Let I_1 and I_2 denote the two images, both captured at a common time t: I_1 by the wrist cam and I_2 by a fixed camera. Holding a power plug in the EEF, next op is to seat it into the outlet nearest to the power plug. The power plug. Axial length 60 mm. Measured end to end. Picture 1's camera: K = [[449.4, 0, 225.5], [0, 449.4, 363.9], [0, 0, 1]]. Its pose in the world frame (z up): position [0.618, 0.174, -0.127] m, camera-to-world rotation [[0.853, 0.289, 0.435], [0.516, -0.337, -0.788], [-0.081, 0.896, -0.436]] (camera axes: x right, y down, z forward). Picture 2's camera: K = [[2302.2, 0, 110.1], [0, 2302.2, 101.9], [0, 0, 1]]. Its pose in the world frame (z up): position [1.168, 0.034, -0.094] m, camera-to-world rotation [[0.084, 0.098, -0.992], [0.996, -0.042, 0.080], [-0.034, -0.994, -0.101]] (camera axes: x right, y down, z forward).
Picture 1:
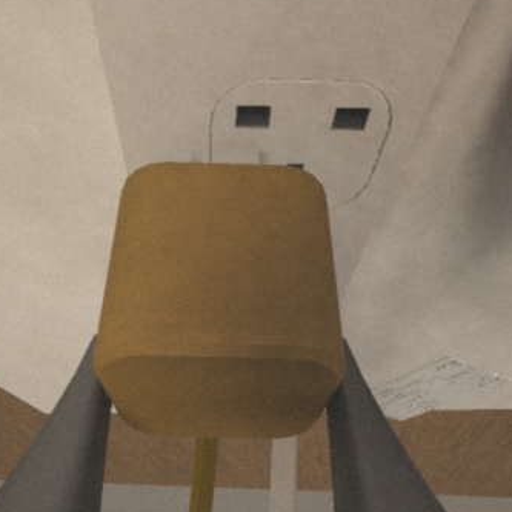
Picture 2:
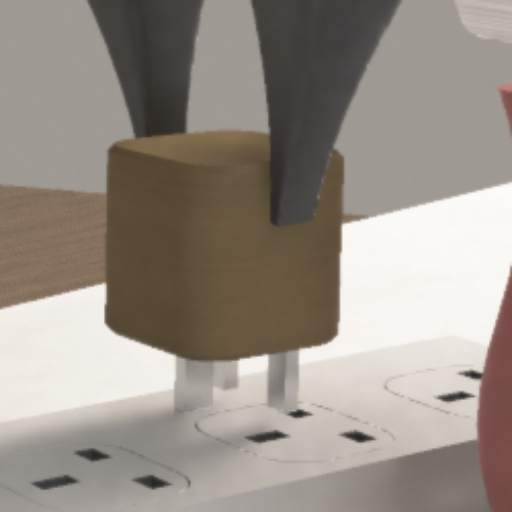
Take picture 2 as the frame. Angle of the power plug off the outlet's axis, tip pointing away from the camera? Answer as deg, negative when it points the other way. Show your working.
If it were straight, the power plug would be seen about 73° from end-on
It's seen about 74° from end-on
Its rear end leans 74 - 73 = 1° further from the camera, so its tip points nearer to the camera
Answer: -1
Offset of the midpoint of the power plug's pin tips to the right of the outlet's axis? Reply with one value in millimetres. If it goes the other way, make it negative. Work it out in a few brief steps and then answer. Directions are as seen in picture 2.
Tip at (219, 404), outlet at (293, 431)
Gap along the axis ≈ 3.3 mm
Pushed straight in, it lands at (219, 418)
Its miss has a component of 74.3 px to the left
Scale that way ≈ 4.41 px/mm
Offset = 74.3 / 4.41 = 16.8 mm
Answer: -16.8
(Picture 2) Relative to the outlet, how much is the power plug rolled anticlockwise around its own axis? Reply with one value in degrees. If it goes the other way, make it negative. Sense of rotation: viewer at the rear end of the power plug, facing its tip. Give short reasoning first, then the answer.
Across its tip, its midline runs from (179, 411) to (258, 397)
Matched to the outlet, that would run from (179, 411) to (258, 397)
So it's rolled about 0°
Answer: 0
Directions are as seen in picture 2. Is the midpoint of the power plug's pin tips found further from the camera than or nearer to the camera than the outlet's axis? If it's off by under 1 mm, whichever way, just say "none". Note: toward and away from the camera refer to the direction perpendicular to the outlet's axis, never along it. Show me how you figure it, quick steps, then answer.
Picture 2: tip at (219, 404), outlet at (293, 431)
Picture 1: tip at (224, 188), outlet at (295, 154)
Let g be the gap along the axis, d the offset away from picture 2's camera, and s the offset to the right in picture 2
s ≈ -16.8 mm
In picture 2 it looks 5.6 mm out along the axis: 0.95 g + 0.3 d = 5.6
In picture 1 it looks 5.1 mm out along the axis: 0.64 g - 0.61 d - 0.48 s = 5.1
Solving: g = 3.3 mm, d = 8.3 mm
Answer: Further
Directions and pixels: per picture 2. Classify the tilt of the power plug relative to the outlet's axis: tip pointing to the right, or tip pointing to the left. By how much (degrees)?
0°
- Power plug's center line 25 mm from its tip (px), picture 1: (222, 265)
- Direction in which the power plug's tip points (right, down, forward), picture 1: [0.02, -0.89, 0.45]
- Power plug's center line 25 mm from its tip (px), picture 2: (221, 297)
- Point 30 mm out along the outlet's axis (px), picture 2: (296, 301)
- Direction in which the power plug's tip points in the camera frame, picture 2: [-0.01, 0.99, 0.14]
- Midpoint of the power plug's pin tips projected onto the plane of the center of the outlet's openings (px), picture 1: (224, 179)
